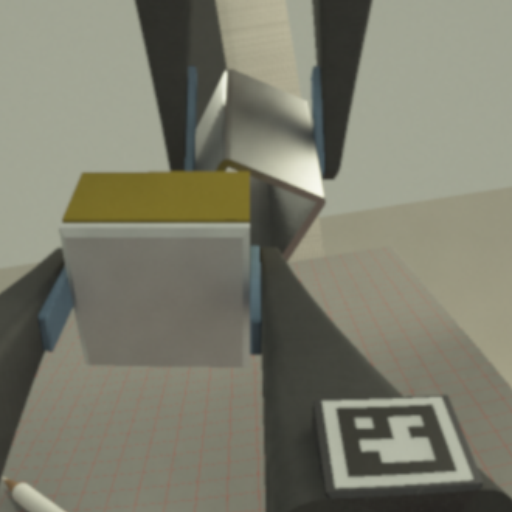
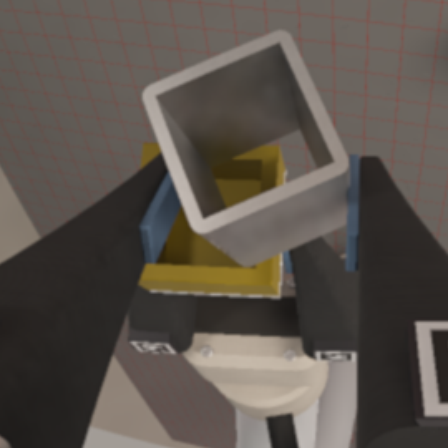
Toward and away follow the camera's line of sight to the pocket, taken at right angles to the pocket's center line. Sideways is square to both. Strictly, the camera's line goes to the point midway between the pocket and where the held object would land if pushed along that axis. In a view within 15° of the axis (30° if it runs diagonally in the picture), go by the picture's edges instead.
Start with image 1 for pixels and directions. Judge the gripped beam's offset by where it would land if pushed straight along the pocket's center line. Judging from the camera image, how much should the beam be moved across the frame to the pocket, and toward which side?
20.5 mm toward the left
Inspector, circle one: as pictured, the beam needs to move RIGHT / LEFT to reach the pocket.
Left
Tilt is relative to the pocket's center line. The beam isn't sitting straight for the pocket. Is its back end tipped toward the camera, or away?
Toward
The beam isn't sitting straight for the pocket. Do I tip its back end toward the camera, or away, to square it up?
Away
